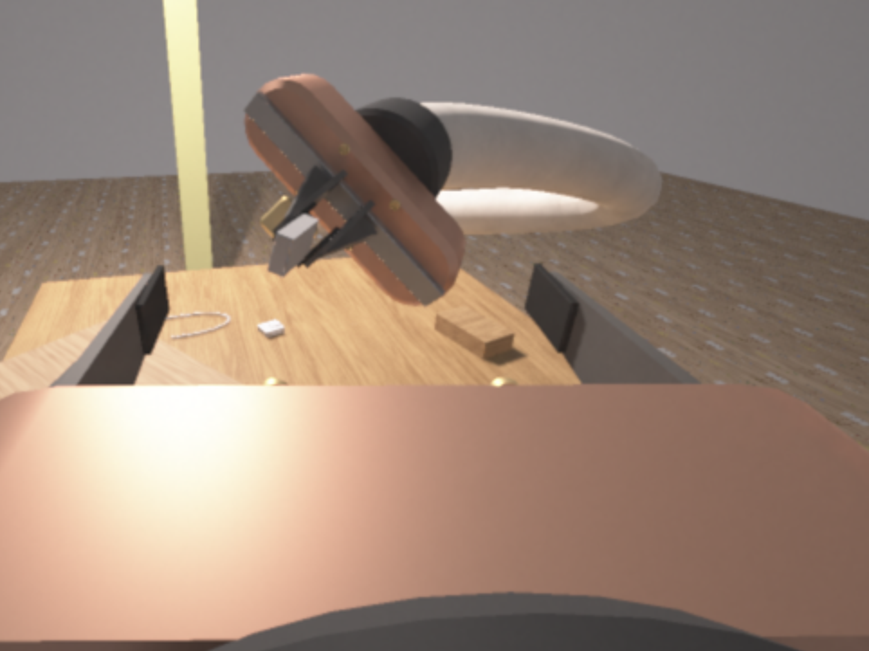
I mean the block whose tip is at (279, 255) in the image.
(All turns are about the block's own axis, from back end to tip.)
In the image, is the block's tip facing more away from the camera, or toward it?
toward

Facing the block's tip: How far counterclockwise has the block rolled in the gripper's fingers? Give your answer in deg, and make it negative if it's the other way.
28

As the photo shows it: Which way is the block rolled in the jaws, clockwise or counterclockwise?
counterclockwise

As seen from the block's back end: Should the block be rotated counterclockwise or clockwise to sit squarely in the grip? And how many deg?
counterclockwise, 28°
